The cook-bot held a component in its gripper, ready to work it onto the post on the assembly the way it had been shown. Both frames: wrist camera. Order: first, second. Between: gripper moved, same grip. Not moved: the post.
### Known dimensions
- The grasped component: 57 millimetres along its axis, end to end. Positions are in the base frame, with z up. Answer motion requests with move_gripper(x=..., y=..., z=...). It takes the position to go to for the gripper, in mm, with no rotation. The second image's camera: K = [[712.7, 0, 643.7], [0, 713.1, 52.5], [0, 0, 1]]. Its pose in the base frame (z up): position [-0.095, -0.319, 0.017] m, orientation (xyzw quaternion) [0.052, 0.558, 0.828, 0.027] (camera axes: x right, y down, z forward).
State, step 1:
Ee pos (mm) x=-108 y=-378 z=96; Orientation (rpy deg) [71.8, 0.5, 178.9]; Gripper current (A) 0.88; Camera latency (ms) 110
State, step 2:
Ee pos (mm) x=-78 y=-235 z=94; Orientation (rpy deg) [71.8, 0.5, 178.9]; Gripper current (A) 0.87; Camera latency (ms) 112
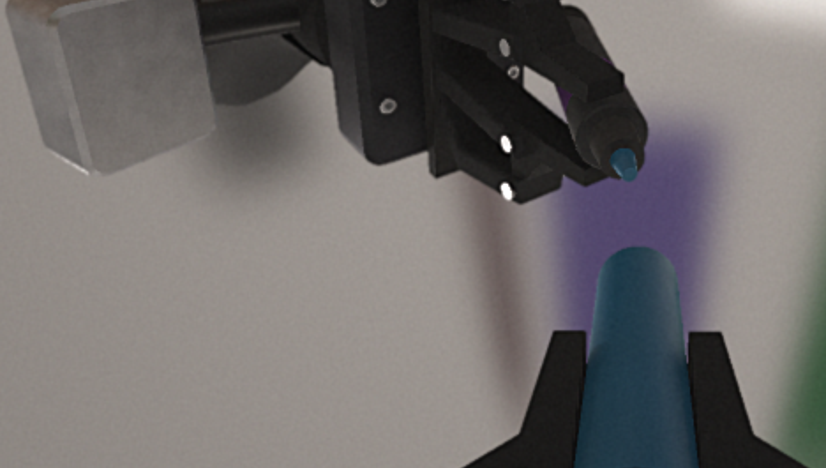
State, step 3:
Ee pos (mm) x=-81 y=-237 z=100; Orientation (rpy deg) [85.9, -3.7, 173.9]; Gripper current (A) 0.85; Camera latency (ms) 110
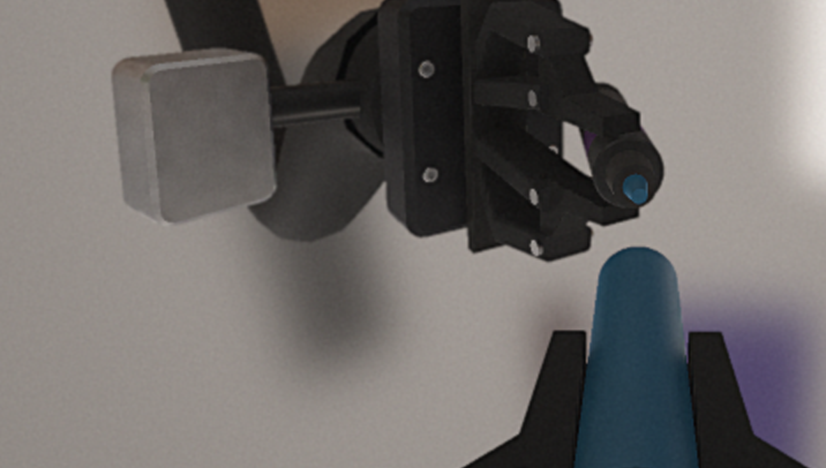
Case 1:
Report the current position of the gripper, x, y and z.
x=-81 y=-237 z=100
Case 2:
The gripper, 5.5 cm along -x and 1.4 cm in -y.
move_gripper(x=-136, y=-251, z=100)
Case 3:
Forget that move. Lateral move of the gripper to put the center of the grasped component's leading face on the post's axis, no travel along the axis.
move_gripper(x=-85, y=-234, z=92)
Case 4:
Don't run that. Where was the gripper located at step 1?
x=-108 y=-378 z=96
